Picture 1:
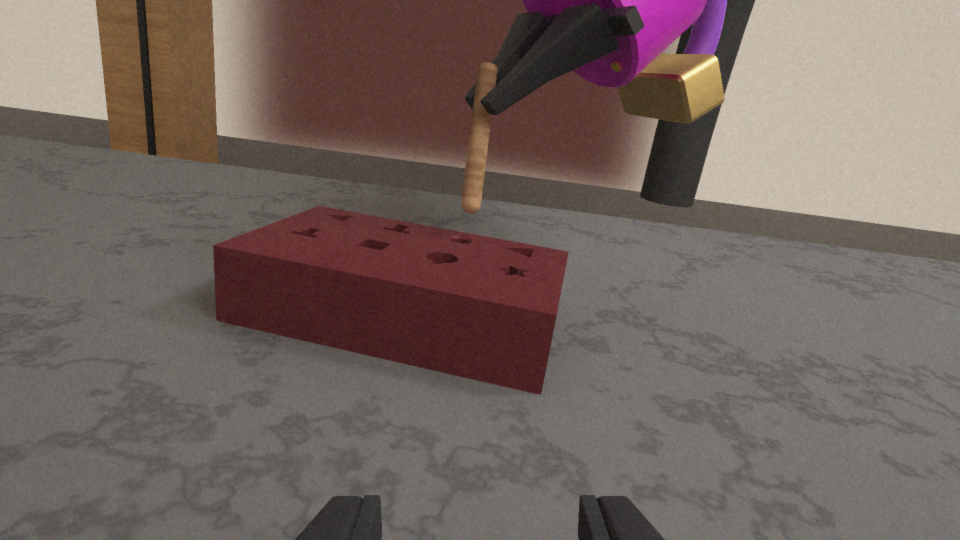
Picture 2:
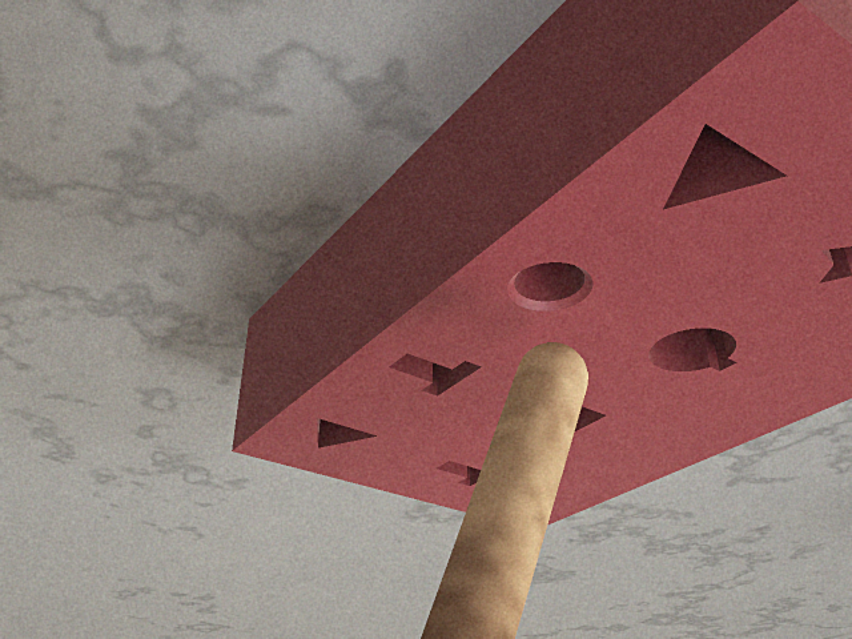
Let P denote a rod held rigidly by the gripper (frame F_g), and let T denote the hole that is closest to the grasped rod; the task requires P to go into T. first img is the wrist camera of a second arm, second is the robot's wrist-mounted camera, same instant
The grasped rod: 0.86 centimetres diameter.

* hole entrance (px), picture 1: [460, 239]
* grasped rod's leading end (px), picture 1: [469, 213]
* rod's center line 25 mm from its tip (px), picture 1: [476, 156]
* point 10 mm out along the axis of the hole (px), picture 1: [462, 217]
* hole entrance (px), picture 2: [549, 287]
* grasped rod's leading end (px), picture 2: [560, 352]
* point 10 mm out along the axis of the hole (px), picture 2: [555, 351]
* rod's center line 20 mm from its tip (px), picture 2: [517, 485]
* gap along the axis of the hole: 11.8 mm
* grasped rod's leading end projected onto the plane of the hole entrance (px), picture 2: [553, 274]
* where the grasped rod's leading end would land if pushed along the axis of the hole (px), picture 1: [466, 239]
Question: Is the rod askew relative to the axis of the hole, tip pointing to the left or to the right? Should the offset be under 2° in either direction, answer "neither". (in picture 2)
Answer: right
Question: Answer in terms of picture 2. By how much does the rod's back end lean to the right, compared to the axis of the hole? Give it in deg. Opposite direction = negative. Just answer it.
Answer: -17.5
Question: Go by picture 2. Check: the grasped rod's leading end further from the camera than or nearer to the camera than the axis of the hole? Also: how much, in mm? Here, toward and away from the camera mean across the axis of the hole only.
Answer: 2.9 mm nearer
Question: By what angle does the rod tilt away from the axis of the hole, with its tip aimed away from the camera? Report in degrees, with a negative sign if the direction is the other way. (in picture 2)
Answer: 12.0
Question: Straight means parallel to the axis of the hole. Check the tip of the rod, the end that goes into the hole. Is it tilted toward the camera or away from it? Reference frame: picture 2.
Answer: Away from it
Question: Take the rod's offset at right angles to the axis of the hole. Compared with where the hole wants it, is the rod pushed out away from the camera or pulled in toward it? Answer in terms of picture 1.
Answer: Pushed out
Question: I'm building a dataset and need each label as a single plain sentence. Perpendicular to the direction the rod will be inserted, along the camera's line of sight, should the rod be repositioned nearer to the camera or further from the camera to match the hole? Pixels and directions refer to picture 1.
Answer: It should be repositioned nearer to the camera.
